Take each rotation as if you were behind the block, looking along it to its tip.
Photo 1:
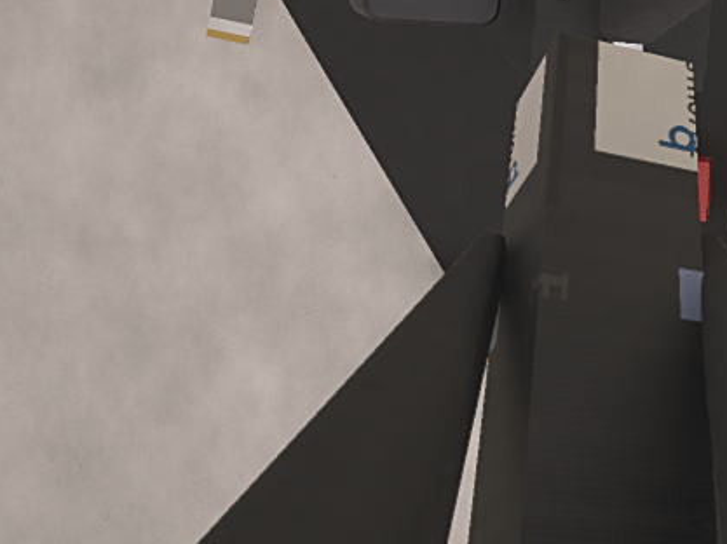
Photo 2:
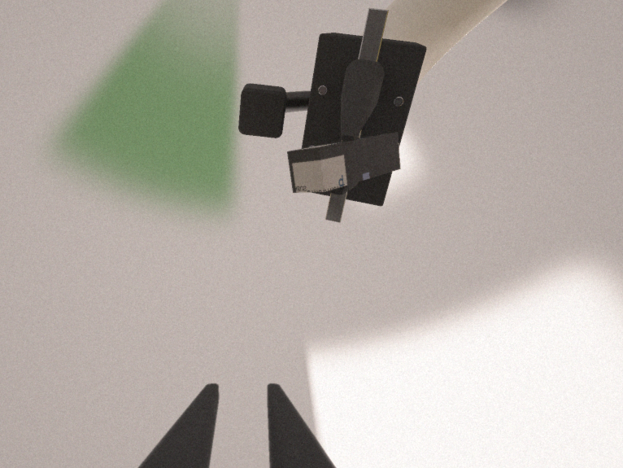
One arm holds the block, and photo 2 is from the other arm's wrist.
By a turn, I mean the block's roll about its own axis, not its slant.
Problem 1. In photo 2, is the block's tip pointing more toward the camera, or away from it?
Toward

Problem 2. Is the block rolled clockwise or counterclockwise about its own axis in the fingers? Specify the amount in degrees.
Clockwise, 22.2°
